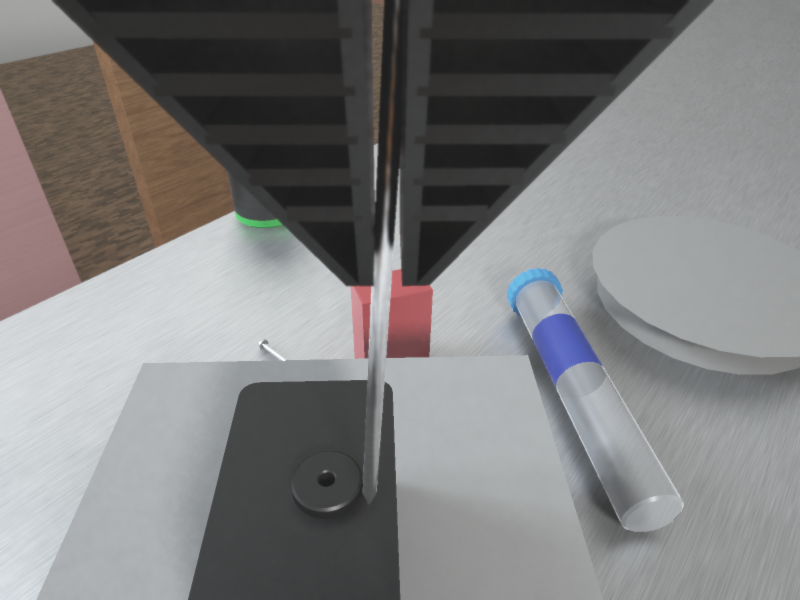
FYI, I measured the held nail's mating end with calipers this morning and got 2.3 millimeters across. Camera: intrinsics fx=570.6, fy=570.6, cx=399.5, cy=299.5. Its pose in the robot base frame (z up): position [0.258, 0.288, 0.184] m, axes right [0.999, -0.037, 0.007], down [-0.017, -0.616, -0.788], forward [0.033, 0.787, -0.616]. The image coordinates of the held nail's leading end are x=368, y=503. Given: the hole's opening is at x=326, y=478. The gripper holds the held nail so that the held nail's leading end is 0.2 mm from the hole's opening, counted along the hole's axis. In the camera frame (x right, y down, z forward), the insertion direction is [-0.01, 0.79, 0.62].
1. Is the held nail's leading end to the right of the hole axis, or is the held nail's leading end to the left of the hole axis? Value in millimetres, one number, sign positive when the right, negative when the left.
6.6
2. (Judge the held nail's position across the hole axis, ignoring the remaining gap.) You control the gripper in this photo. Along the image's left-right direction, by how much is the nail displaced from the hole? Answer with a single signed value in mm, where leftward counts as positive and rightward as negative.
-6.6 mm
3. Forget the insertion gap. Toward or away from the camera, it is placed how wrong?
Too much toward the camera
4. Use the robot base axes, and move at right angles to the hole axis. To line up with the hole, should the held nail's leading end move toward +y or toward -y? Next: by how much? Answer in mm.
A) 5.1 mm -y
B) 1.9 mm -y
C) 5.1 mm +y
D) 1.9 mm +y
C
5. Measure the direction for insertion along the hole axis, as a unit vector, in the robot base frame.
[0.00, 0.00, -1.00]
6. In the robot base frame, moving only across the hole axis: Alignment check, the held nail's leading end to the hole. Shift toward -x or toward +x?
-x
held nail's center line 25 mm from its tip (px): x=374, y=399
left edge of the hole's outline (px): x=318, y=479
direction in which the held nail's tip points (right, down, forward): [-0.07, 0.79, 0.61]
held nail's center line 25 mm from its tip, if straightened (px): x=364, y=400
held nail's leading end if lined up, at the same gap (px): x=326, y=477
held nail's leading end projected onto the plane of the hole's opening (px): x=369, y=504
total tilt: 3 degrees
